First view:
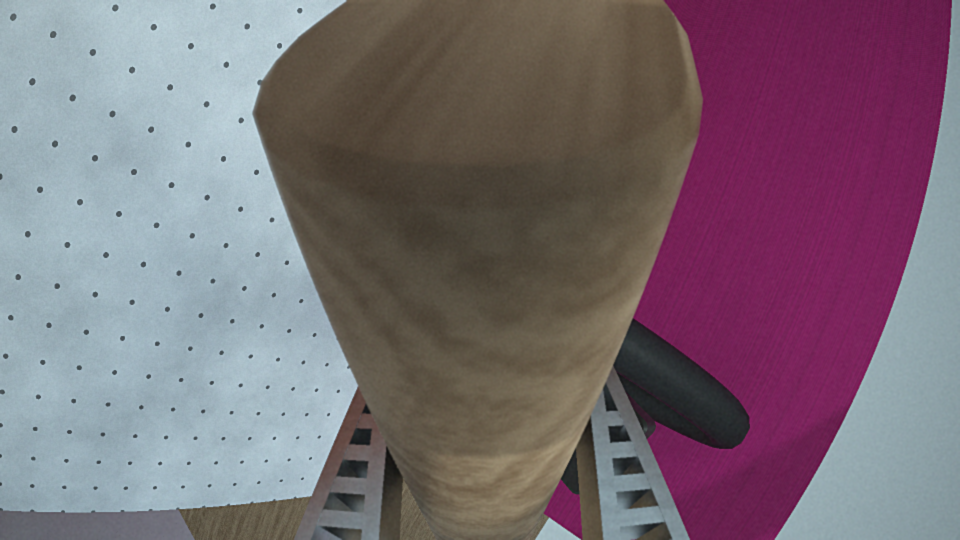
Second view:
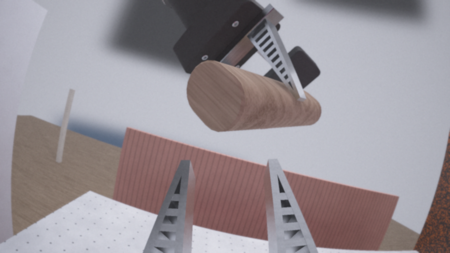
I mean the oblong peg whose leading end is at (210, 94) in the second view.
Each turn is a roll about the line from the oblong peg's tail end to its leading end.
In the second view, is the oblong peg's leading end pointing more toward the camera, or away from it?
toward
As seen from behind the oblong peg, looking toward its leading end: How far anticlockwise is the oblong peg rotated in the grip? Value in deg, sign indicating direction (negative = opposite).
-14.5
